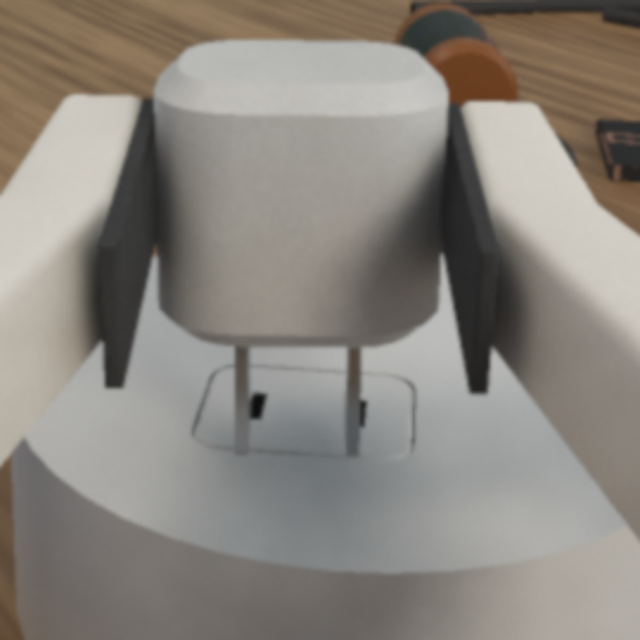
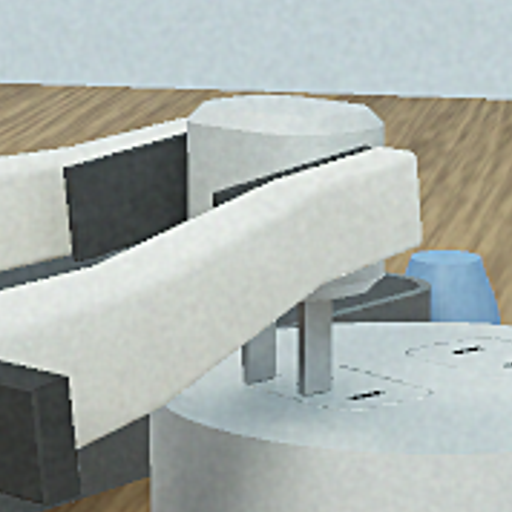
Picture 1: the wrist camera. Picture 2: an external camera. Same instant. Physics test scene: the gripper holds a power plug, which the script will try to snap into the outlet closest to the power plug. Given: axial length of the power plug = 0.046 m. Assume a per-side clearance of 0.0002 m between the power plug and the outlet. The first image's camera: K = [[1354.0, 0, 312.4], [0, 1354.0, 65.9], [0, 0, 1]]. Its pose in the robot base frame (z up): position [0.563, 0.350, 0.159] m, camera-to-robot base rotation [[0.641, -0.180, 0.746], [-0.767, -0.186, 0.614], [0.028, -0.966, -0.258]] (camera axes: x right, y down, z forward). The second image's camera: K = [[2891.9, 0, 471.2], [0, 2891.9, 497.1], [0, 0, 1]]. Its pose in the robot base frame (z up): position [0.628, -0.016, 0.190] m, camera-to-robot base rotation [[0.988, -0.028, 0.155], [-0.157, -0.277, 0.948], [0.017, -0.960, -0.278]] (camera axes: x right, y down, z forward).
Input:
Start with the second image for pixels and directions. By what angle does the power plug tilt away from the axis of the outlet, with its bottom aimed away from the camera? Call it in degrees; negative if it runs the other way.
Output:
-1
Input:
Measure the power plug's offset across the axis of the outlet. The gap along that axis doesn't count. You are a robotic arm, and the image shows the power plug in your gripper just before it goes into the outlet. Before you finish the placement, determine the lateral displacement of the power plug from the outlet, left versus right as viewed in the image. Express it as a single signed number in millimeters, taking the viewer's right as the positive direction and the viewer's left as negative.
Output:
-9 mm
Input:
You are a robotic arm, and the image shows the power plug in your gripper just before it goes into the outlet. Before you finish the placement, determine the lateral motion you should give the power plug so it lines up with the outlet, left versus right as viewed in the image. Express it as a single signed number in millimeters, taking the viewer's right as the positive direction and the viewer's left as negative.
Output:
+9 mm
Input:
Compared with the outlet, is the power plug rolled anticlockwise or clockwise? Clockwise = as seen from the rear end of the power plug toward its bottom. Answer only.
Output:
anticlockwise
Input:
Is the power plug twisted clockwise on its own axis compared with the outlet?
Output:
no
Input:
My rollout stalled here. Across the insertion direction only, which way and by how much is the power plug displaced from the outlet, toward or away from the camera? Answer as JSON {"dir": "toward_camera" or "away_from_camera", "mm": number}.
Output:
{"dir": "toward_camera", "mm": 7}
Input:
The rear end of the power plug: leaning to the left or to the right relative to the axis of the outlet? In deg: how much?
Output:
0°
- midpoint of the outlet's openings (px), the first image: (307, 409)
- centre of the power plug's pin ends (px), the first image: (297, 443)
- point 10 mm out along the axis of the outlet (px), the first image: (309, 336)
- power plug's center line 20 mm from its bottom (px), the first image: (299, 283)
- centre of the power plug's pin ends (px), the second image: (287, 387)
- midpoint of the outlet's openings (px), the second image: (340, 388)
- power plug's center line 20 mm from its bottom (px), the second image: (286, 266)
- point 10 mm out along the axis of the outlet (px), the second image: (341, 329)
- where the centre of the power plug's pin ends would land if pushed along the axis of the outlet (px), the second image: (287, 398)
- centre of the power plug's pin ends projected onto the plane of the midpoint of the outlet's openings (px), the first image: (296, 458)
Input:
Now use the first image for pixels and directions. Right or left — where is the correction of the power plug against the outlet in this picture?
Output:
Right
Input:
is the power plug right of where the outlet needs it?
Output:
no
